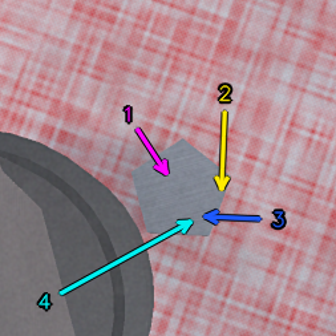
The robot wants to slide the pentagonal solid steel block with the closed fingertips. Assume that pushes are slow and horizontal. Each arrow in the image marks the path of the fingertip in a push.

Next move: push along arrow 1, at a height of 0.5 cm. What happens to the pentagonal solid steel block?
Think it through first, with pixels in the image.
The push goes from (137, 129) to (166, 172).
In the image, it goes mostly down.
The center of mass is at (180, 193).
The push's line passes through the center of mass.
Pushing down, through the center of mass, slides it with almost no turn.
Answer: It slides along with almost no turn.
